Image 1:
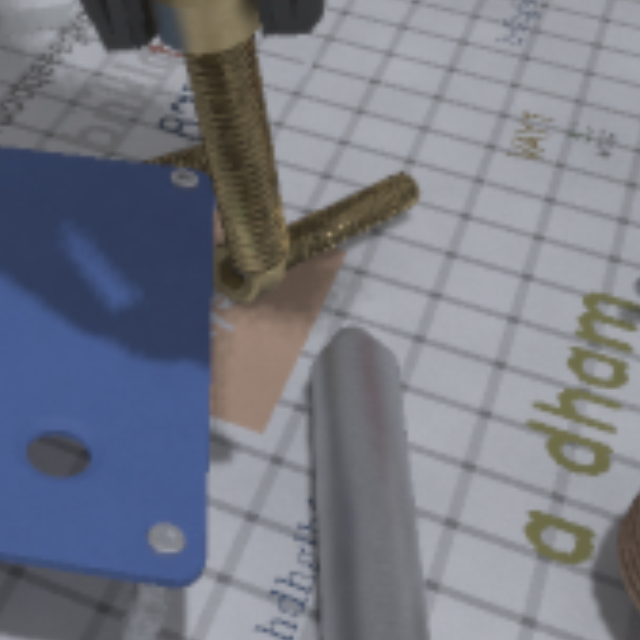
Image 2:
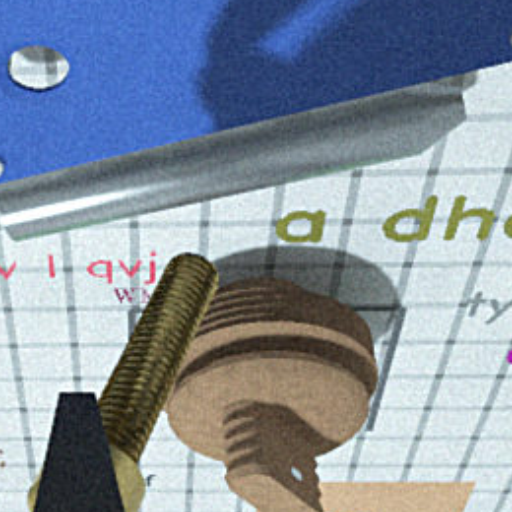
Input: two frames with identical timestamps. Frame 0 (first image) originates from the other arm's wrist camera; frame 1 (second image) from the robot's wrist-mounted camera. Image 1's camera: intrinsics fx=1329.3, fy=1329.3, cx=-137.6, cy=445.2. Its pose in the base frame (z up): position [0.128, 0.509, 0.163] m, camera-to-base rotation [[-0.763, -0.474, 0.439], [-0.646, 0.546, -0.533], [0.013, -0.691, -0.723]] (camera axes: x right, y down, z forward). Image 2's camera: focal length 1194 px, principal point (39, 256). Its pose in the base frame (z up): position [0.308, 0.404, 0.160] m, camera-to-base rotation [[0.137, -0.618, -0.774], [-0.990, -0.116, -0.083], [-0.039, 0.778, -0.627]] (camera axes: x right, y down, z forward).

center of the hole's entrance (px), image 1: (59, 448)
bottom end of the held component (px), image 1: (259, 254)
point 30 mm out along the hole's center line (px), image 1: (88, 280)
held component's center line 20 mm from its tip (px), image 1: (239, 150)
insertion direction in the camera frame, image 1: [-0.01, 0.69, 0.72]
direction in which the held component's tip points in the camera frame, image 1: [0.35, 0.52, 0.78]
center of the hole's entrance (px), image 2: (37, 74)
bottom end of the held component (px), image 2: (192, 273)
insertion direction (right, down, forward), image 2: [0.04, -0.78, 0.63]
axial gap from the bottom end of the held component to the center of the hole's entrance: 25.0 mm
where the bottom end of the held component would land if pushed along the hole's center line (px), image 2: (186, 147)
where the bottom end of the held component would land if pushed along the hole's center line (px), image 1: (220, 391)
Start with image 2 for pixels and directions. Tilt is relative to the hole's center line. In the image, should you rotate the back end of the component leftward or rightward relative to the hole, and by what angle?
Rightward, 19°
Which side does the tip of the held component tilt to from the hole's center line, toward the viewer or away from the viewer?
away
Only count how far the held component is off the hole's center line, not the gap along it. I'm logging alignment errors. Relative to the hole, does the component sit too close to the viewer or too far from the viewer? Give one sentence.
It sits too far from the viewer.
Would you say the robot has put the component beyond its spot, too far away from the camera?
Yes
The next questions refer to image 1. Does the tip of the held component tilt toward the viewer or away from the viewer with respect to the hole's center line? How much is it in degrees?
away, 16 degrees
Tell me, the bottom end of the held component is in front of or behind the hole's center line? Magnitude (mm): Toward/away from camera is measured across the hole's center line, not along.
behind, 18.6 mm
